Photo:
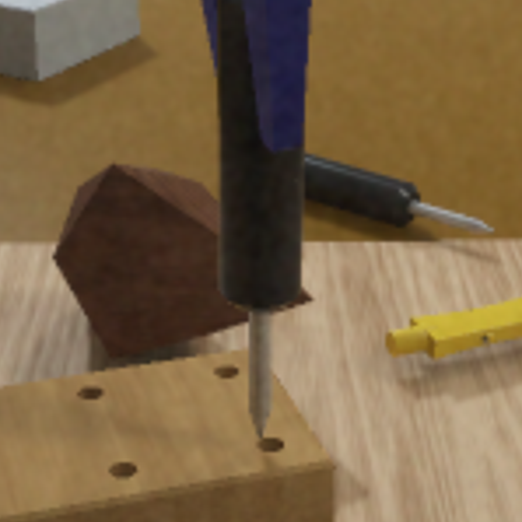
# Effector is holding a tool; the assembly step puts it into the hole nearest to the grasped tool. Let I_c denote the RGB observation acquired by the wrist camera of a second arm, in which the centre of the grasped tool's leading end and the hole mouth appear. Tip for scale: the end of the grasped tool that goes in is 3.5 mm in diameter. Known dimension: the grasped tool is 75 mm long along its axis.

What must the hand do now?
Move the tool 1.7 mm to the right and 0.6 mm away from the viewer. Then guide it straight in.
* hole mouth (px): [270, 444]
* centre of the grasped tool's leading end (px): [259, 438]
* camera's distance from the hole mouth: 24.0 cm
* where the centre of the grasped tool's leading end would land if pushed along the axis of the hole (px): [259, 446]
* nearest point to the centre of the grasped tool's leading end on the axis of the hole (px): [270, 436]
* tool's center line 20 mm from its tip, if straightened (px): [260, 328]
